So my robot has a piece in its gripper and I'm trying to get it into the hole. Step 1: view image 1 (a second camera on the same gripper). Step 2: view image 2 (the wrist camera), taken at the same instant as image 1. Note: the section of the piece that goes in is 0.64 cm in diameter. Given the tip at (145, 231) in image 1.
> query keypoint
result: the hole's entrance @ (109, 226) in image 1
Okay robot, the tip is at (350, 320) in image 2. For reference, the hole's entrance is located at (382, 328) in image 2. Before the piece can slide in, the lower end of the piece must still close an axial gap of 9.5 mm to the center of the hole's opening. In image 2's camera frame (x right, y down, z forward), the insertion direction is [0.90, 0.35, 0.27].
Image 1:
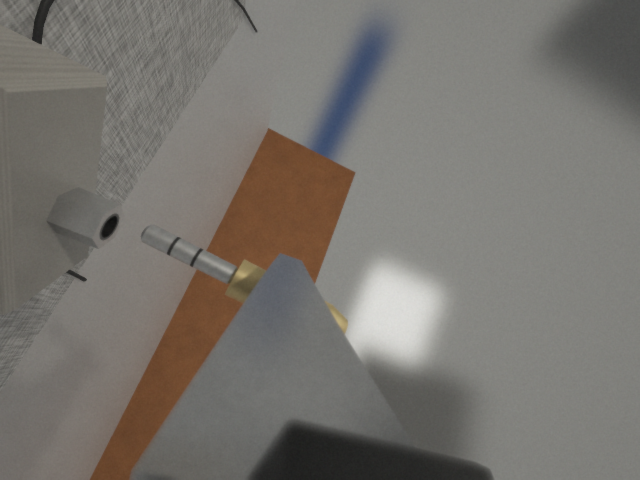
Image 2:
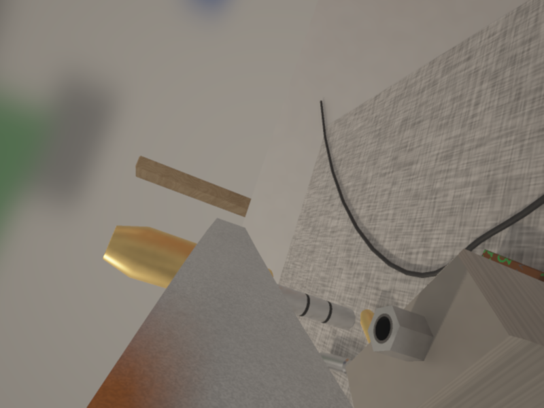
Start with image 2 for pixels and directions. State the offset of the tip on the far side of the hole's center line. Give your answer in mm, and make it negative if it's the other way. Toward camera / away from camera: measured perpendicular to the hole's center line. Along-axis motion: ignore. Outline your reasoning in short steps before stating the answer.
Image 2: tip at (350, 320), hole at (382, 328)
Image 1: tip at (145, 231), hole at (109, 226)
Let g be the gap along the axis, d the offset away from image 2's camera, and s the offset downward in image 2
s ≈ 0.6 mm
In image 2 it looks 9.2 mm out along the axis: 0.81 g + 0.59 d = 9.2
In image 1 it looks -2.6 mm across the axis (down is positive): -1.0 d - 0.1 s = -2.6
Solving: g = 9.5 mm, d = 2.5 mm
Answer: 2.5

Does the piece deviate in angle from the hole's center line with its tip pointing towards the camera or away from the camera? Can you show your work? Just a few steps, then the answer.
If it were straight, the piece would be seen about 58° from end-on
It's seen about 53° from end-on
Its back end leans 58 - 53 = 5° towards the camera, so its tip points away from the camera
Answer: away

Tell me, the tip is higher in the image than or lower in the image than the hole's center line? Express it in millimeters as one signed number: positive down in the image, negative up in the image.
0.6

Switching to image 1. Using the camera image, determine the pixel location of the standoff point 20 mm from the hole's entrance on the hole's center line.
(175, 253)

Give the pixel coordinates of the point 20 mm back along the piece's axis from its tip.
(205, 262)

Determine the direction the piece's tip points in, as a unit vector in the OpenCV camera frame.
[-0.86, -0.48, -0.16]

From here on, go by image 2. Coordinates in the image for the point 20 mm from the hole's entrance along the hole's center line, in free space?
(324, 309)

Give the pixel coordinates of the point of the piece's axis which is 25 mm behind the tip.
(277, 296)

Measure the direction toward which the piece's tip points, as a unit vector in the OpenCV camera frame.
[0.87, 0.36, 0.34]

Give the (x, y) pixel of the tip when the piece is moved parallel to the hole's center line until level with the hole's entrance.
(377, 328)

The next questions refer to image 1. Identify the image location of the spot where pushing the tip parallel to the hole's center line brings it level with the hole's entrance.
(113, 218)

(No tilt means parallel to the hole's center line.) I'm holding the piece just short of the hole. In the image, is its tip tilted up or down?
Up

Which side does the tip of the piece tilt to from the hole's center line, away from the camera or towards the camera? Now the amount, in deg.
0°
